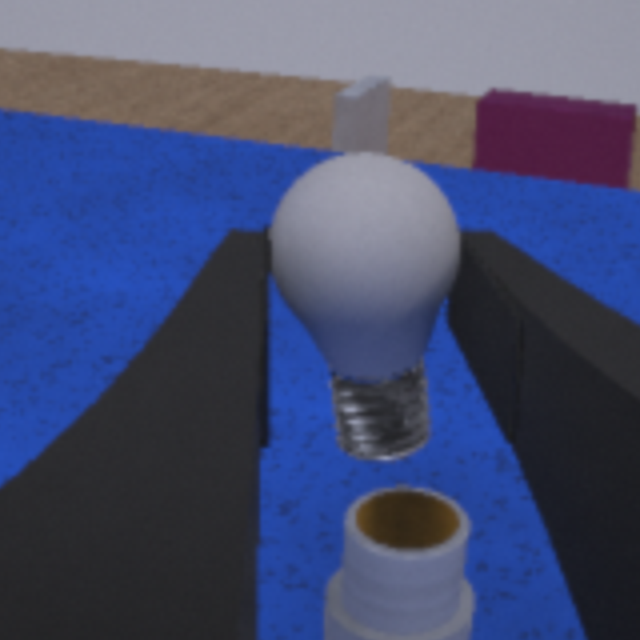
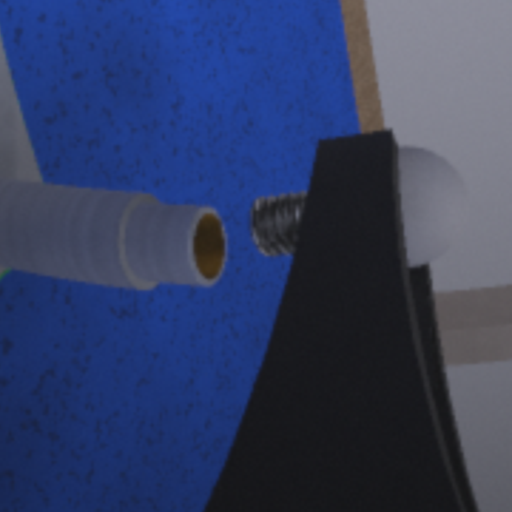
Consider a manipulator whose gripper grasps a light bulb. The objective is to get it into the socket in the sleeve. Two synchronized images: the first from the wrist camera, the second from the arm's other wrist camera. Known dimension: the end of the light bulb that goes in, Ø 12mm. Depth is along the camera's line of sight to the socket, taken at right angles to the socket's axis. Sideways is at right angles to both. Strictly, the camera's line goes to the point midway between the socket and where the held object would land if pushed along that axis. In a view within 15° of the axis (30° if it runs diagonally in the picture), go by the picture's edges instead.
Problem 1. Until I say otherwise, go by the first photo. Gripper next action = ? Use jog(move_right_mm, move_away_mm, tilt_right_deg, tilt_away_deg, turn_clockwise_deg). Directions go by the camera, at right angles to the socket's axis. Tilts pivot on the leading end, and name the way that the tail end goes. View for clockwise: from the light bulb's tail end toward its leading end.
jog(3.7, -1.9, 8, 0, 0)
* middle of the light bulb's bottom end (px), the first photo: (384, 439)
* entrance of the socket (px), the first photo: (407, 519)
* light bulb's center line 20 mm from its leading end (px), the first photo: (369, 293)
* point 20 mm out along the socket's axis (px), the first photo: (419, 383)
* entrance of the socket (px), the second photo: (209, 246)
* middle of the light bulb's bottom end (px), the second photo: (263, 227)
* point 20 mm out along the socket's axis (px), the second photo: (316, 248)
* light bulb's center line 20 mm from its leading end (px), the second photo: (370, 212)
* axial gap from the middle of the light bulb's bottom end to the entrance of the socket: 10.7 mm
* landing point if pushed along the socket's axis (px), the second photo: (207, 225)
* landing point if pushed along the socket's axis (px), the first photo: (379, 508)
